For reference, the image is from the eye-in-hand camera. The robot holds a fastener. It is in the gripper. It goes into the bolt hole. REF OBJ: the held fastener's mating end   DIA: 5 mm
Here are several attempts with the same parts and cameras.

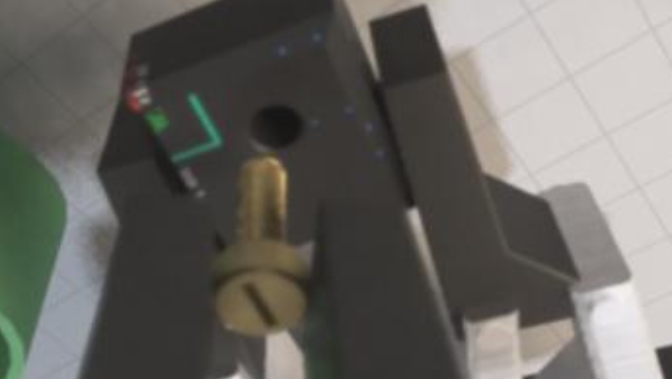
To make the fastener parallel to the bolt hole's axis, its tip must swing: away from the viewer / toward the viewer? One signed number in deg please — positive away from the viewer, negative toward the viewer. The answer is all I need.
-0.2
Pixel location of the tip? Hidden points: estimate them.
(262, 173)
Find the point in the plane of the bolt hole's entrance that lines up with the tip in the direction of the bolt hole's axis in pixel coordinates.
(261, 138)
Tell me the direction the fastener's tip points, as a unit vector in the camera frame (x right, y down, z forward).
[0.02, -0.65, 0.76]

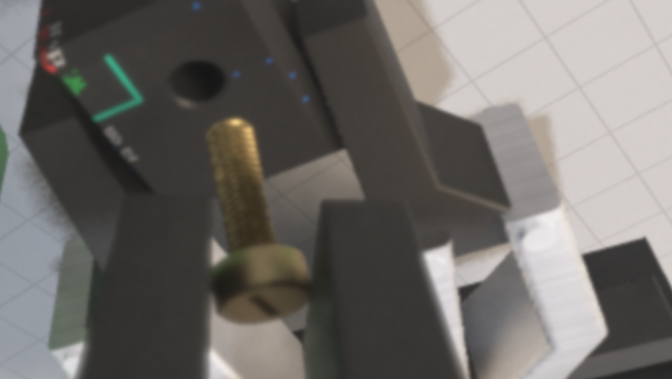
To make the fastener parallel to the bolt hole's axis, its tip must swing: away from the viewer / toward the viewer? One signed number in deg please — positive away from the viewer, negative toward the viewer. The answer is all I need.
13.2
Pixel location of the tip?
(228, 132)
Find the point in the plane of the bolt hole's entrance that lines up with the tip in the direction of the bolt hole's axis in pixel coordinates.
(223, 75)
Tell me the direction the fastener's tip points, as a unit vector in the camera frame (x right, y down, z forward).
[-0.18, -0.86, 0.48]

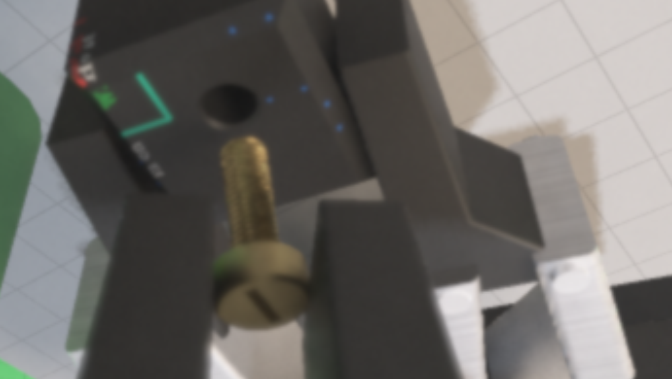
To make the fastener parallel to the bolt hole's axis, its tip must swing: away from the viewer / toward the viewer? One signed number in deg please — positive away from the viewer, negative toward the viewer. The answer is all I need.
0.2
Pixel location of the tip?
(243, 152)
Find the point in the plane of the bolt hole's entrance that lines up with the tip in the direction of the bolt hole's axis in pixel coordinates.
(243, 119)
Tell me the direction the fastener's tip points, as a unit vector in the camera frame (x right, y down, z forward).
[-0.10, -0.76, 0.64]

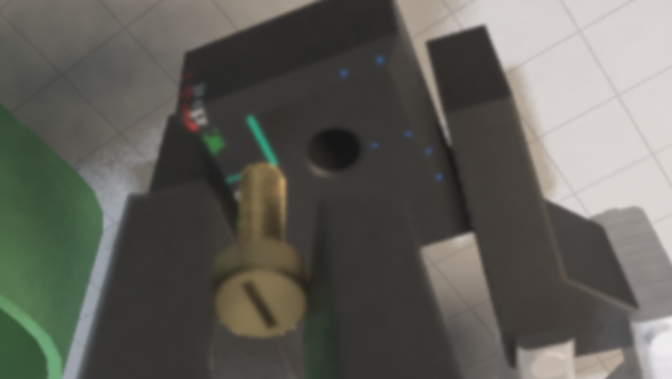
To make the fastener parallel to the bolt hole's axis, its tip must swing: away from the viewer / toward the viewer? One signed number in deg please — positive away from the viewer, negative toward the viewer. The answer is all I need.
-2.5
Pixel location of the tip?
(261, 179)
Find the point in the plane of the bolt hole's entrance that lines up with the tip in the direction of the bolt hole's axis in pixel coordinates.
(262, 159)
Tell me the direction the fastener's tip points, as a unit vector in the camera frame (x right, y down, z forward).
[0.02, -0.61, 0.79]

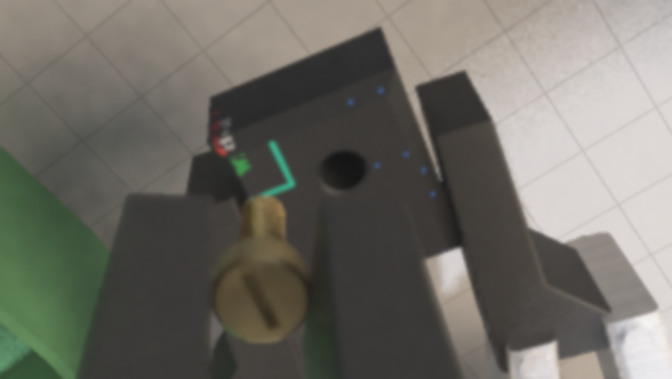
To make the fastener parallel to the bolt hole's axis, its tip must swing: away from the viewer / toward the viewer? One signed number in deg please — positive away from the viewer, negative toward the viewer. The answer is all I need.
-9.5
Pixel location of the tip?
(262, 214)
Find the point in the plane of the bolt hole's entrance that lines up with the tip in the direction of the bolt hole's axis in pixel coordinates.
(259, 141)
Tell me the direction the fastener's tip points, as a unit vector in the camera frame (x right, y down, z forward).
[0.02, -0.40, 0.92]

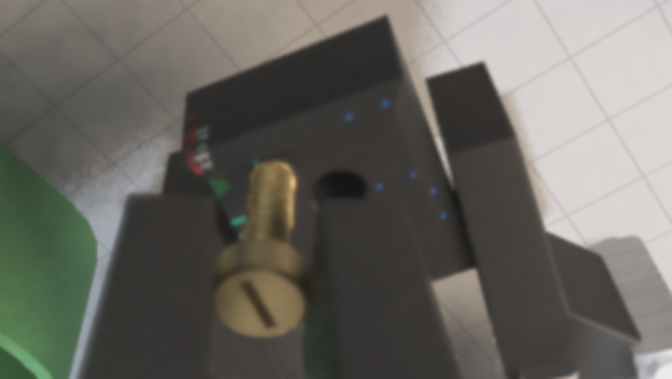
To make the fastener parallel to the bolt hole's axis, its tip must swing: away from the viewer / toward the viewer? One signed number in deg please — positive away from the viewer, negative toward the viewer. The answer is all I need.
-1.6
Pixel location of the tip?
(273, 178)
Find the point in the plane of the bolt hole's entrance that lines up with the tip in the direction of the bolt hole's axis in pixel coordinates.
(272, 173)
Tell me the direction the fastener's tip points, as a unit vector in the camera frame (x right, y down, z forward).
[0.09, -0.62, 0.78]

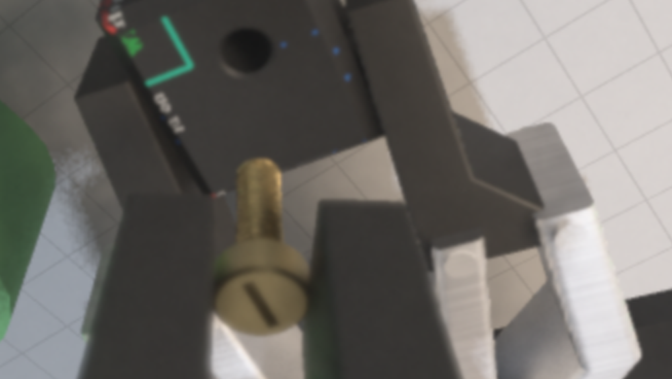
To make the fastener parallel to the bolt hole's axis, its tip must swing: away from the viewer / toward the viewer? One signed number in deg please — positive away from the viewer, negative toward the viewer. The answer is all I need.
0.0
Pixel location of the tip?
(258, 175)
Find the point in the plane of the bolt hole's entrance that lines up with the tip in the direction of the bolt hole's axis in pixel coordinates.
(256, 98)
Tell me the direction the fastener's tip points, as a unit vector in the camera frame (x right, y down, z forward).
[0.00, -0.64, 0.77]

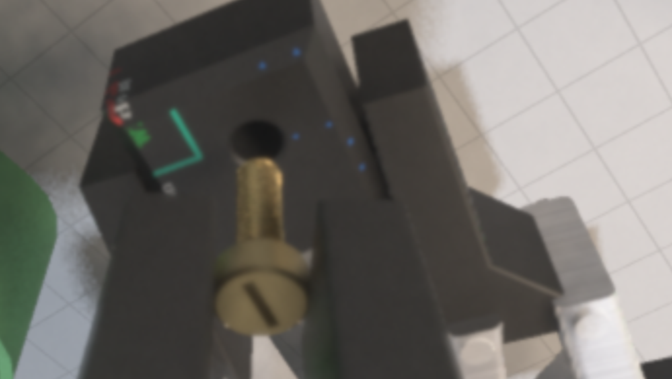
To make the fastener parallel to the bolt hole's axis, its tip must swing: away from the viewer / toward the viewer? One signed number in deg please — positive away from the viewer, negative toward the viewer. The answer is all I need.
0.0
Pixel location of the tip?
(258, 175)
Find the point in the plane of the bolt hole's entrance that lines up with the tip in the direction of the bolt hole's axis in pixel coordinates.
(257, 144)
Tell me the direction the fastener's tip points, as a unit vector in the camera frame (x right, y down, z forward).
[0.00, -0.64, 0.77]
